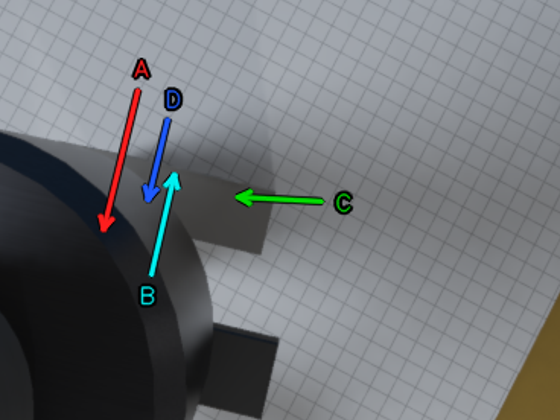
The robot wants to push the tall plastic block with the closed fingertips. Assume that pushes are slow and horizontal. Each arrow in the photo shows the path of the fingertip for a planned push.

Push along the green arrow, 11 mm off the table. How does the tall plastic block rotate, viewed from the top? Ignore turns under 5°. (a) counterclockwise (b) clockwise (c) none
c
